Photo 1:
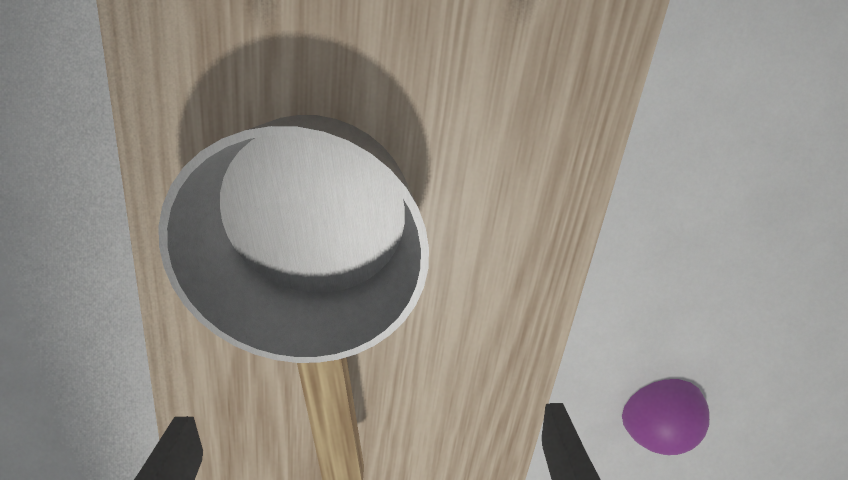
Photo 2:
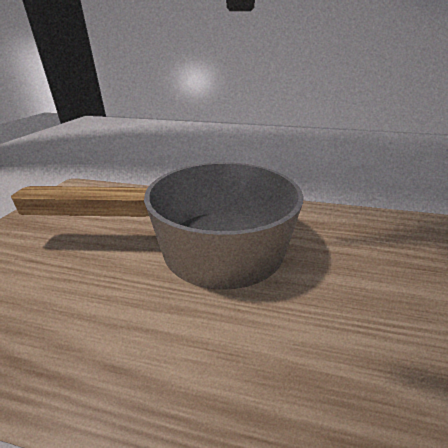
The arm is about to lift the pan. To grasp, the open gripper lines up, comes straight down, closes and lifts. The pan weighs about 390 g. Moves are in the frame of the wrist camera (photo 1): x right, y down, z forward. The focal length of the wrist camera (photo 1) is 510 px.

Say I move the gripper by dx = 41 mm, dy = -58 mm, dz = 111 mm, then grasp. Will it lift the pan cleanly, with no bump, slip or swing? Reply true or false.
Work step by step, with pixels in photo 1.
Open fingertips: (395, 216) and (576, 211)
Their height above the table: 34 mm
Way in: clear.
The fingers overlap it by 17 mm from their tips.
Width at the pads: 6 mm
Once gripped, the pads press on it about 5° from head-on.
Weight: about 390 g
Center of mass: (311, 242), 57 mm horizontally from the middle of where it's gripped
The pads can hold that.
Answer: true

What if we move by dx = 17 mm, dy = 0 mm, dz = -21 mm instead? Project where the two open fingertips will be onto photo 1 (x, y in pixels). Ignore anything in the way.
(237, 474) and (649, 457)

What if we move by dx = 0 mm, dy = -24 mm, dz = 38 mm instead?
(251, 311) and (515, 303)
